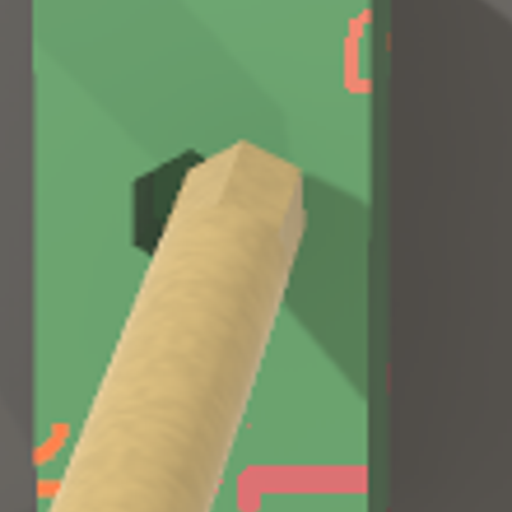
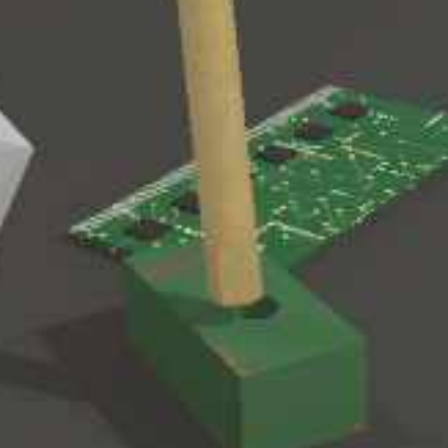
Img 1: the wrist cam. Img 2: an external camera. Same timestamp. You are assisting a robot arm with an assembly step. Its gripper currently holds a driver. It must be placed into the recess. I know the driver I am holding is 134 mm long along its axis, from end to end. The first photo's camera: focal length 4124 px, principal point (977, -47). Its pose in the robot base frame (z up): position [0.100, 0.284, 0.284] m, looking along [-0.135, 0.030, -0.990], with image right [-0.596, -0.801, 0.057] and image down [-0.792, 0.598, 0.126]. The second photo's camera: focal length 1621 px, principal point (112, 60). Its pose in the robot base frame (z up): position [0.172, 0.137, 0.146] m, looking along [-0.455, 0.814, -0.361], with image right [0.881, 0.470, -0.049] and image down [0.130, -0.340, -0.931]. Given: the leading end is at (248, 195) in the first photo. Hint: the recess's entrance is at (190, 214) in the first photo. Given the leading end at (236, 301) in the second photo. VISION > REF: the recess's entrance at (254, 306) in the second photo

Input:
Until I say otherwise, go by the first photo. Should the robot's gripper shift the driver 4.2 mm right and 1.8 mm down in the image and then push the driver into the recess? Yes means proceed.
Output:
No. That move goes the wrong way. Swing the driver's tail end 3° right and 15° up in the image, pivoting on its leading end. Move the driver 4.2 mm left and 1.8 mm down in the image. Then guide it straight in.

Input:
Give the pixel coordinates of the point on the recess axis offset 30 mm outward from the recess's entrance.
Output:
(122, 311)

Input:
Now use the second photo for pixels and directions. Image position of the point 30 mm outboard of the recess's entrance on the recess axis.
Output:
(251, 133)

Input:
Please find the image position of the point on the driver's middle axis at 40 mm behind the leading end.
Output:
(209, 46)

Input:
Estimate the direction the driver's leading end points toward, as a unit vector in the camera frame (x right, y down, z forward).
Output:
[0.11, 0.99, 0.10]

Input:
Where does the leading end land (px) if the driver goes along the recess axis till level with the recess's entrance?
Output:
(237, 318)

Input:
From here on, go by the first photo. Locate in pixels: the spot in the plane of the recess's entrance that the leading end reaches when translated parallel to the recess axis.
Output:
(254, 186)
